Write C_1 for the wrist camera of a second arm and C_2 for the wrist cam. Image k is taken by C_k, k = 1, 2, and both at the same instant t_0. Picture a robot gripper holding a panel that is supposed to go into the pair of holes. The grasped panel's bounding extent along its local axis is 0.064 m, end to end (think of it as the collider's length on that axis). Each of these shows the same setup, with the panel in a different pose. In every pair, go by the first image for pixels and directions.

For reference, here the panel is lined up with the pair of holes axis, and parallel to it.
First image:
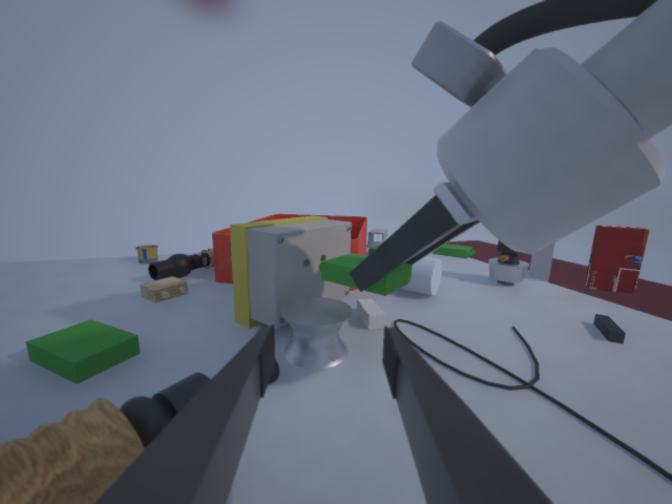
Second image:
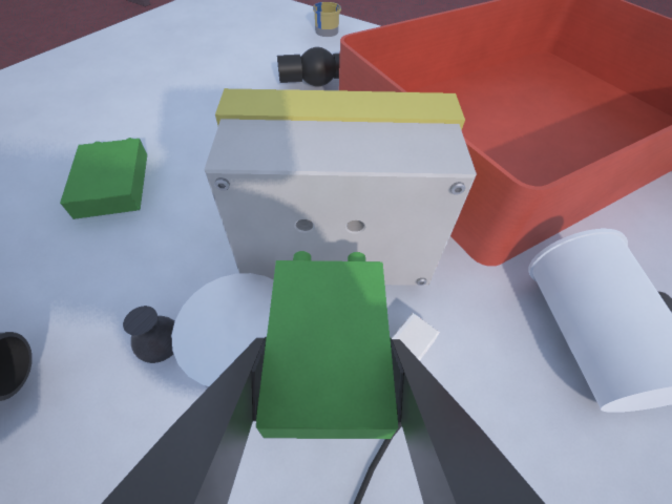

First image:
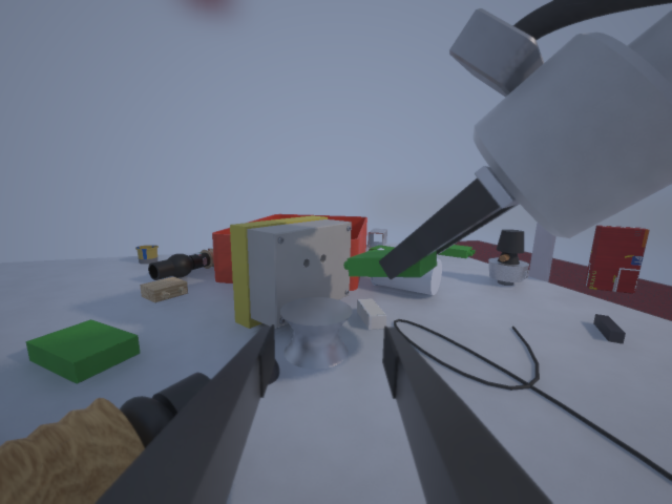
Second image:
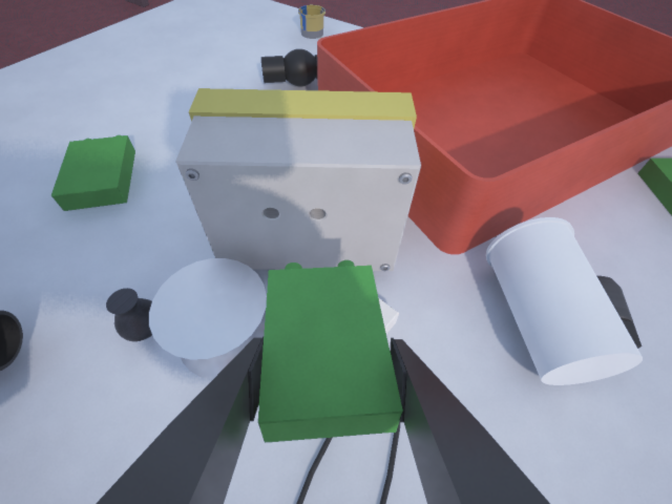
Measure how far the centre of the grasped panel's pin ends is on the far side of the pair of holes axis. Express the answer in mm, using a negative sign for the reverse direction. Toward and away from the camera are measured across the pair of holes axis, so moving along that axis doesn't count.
+12

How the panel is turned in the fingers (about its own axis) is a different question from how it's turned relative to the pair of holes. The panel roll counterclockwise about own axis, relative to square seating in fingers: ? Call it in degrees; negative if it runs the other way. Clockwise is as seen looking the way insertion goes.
0

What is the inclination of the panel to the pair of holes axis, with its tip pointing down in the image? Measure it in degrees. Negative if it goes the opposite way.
+11

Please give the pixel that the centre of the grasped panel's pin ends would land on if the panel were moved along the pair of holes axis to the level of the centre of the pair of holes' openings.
(324, 257)

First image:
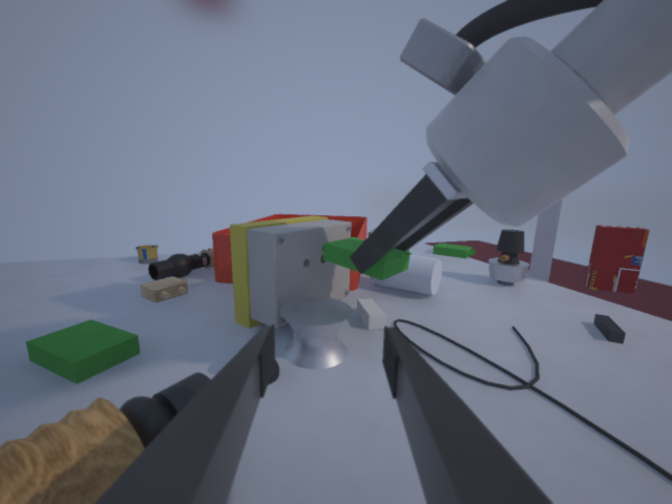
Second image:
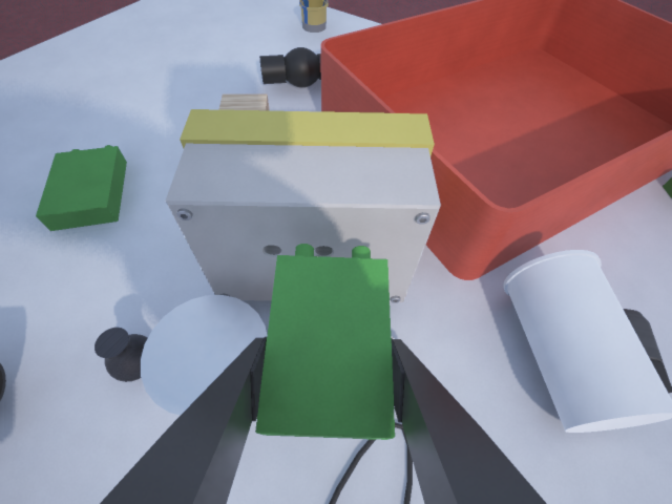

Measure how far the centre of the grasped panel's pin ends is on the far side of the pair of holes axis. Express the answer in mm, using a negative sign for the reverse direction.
+10

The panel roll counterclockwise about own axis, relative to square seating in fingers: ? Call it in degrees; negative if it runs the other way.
0

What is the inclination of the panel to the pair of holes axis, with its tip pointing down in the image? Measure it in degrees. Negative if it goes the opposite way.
-6

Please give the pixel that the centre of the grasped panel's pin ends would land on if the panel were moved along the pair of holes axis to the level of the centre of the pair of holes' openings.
(326, 244)

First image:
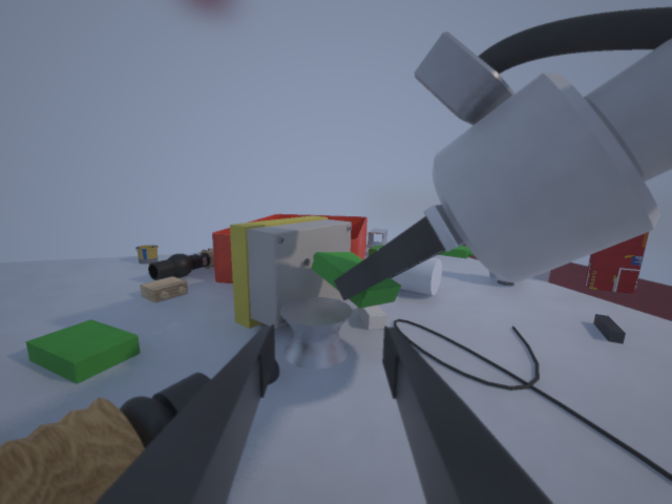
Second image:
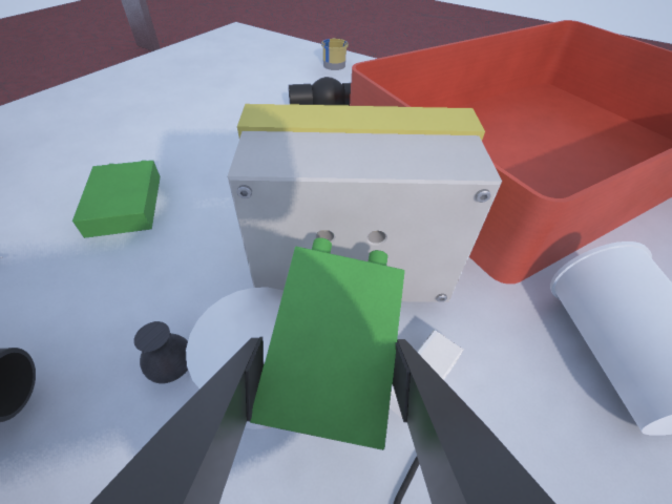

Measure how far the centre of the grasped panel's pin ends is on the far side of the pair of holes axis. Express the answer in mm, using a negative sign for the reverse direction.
-3

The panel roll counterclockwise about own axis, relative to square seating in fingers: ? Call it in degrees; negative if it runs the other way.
-5

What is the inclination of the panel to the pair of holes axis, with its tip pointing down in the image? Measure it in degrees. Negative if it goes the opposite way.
-19

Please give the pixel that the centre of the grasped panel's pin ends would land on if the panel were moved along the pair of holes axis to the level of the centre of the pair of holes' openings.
(315, 253)

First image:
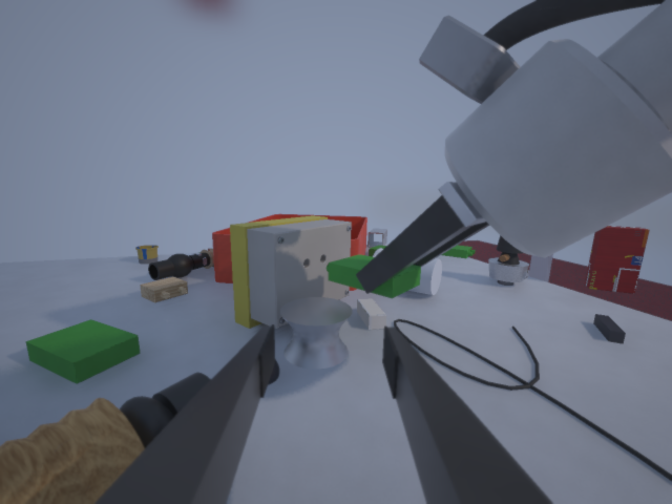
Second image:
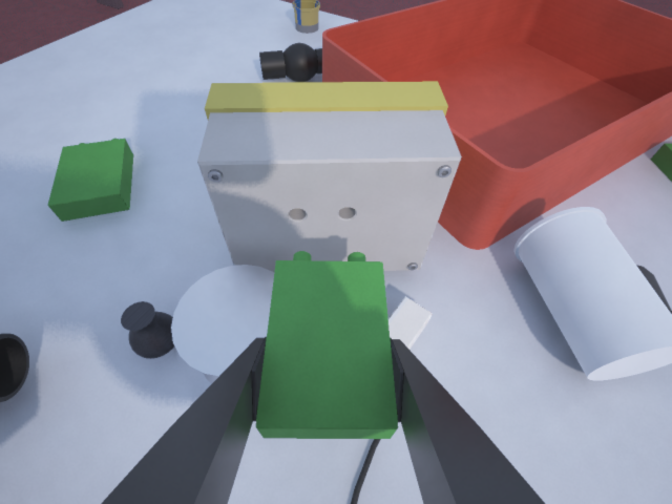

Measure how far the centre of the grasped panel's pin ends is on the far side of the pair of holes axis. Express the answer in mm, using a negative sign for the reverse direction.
+2

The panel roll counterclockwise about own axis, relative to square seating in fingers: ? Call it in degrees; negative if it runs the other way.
0

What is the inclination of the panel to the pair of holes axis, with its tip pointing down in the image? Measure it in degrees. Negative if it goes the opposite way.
-1

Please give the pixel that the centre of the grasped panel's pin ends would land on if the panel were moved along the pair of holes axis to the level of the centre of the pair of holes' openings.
(317, 260)
